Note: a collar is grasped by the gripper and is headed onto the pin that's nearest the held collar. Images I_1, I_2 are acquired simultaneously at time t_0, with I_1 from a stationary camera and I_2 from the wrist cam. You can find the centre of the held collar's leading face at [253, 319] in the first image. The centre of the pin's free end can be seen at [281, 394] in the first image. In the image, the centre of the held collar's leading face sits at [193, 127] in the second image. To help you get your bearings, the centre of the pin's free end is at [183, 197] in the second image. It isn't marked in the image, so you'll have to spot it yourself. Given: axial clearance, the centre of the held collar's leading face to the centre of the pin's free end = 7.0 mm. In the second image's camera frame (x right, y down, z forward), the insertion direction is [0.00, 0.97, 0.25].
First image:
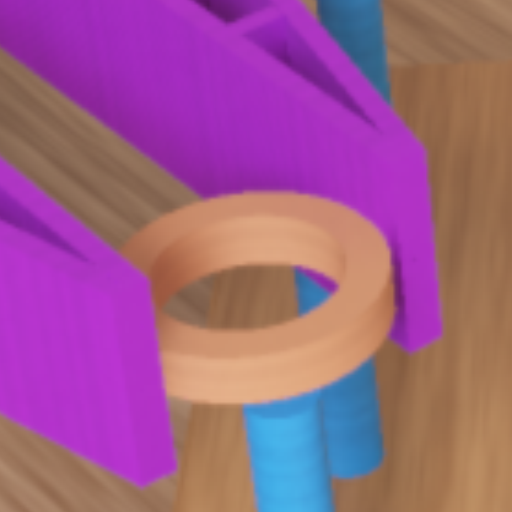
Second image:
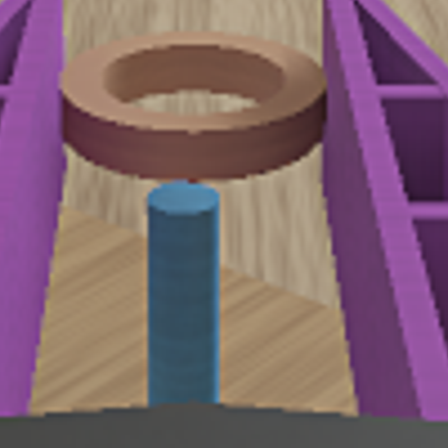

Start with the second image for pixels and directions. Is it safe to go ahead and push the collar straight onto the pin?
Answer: Yes. It's lined up and straight, so slide it straight on.
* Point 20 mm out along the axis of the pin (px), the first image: [253, 182]
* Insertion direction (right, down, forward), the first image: [0.08, 0.82, 0.57]
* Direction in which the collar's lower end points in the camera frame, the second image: [0.00, 0.97, 0.25]
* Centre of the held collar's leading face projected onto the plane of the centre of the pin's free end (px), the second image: [193, 203]
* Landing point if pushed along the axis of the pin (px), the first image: [263, 392]
